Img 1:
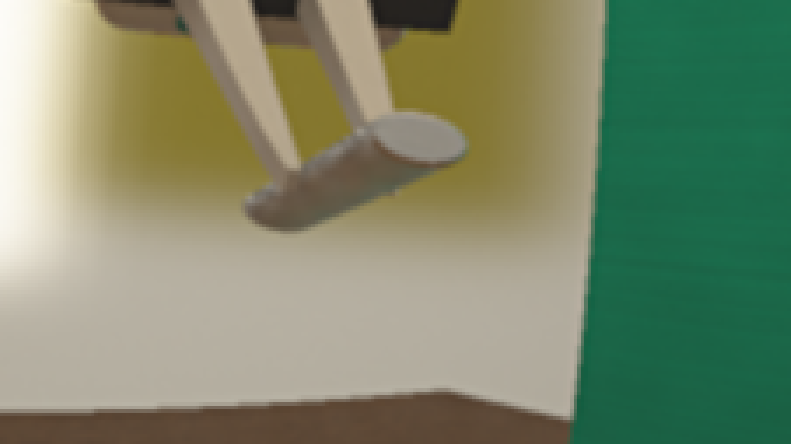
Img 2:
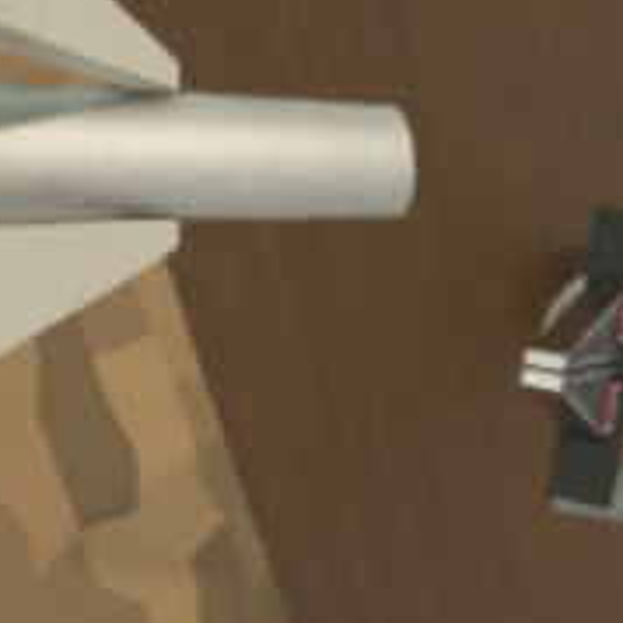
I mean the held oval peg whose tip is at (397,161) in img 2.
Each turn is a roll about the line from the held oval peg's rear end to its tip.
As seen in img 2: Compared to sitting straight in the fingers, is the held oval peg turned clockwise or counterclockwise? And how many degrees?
counterclockwise, 7°

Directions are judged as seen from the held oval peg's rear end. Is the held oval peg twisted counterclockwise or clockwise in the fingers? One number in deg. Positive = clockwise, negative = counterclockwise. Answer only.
-7

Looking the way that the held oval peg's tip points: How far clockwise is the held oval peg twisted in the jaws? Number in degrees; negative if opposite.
-7
